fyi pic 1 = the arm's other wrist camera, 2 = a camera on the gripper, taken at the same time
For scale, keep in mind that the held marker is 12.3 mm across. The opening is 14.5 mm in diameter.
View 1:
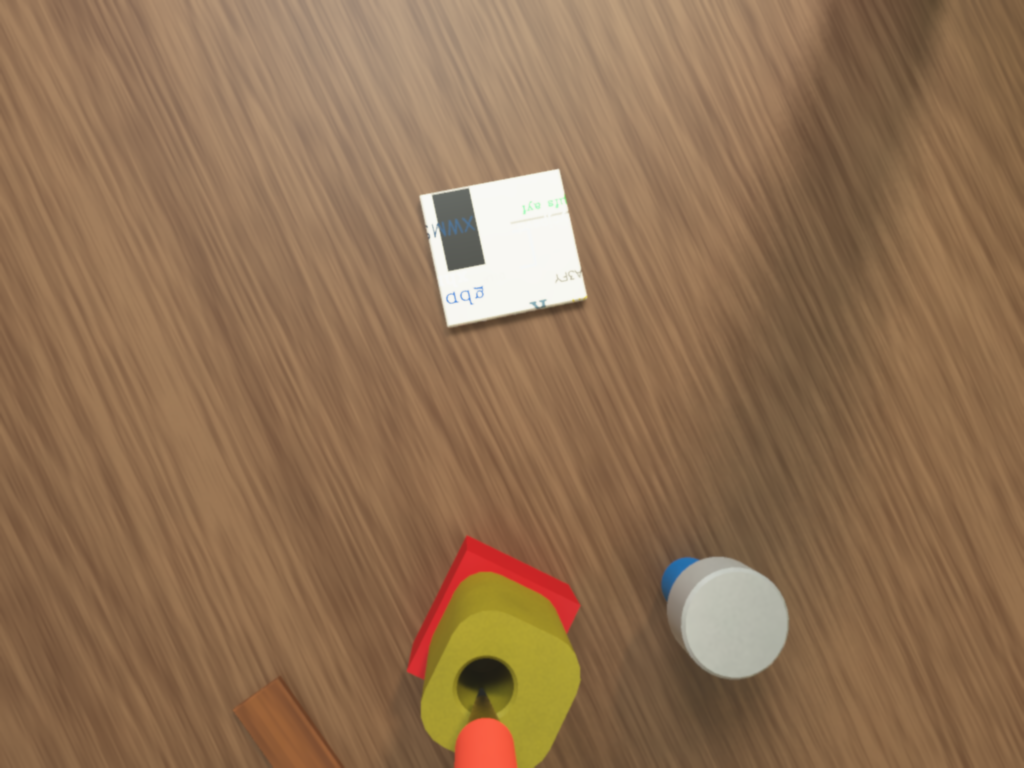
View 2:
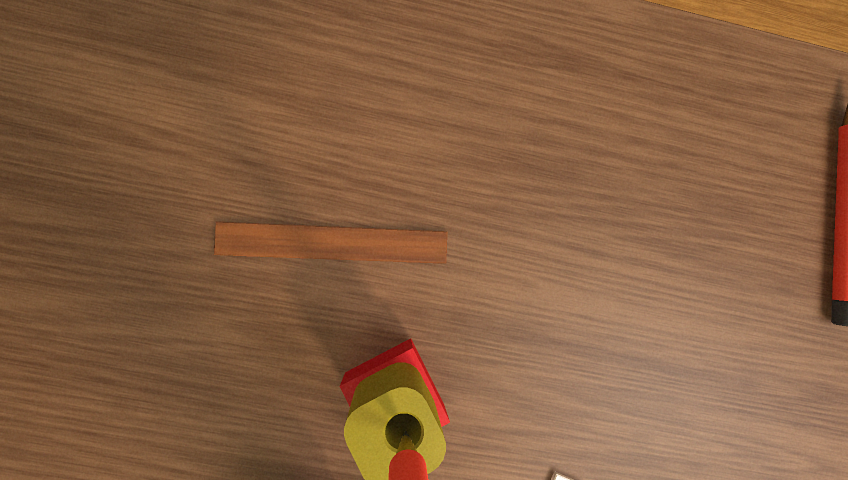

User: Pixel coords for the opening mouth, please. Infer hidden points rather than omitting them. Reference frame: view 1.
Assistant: [485, 688]
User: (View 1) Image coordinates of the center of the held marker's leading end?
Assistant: [481, 690]
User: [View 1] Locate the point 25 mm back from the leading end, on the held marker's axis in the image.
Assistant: [484, 743]
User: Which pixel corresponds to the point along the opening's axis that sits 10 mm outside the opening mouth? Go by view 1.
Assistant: [486, 707]
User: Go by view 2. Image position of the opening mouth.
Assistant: [403, 432]
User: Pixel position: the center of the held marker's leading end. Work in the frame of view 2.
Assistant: [405, 432]
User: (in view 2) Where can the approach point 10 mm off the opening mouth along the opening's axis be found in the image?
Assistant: [403, 444]
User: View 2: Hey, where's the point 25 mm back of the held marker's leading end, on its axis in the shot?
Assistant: [407, 465]
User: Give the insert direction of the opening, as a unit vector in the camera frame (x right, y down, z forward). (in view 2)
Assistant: [-0.07, 0.03, 1.00]
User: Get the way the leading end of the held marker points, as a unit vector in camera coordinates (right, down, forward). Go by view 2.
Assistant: [-0.07, 0.03, 1.00]
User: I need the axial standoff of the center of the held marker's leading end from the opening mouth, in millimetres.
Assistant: 1.4 mm
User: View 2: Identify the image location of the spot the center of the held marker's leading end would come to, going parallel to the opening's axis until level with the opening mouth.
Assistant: [405, 430]
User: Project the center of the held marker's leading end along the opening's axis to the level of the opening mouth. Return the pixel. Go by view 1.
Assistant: [481, 688]
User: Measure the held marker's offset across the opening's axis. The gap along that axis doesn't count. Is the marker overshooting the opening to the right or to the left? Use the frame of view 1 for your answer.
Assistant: left
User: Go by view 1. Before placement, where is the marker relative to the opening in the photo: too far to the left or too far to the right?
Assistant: It's too far to the left.
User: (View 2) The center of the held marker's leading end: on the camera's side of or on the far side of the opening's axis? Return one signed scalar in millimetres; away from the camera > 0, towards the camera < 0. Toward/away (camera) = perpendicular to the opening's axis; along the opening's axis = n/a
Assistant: -0.7
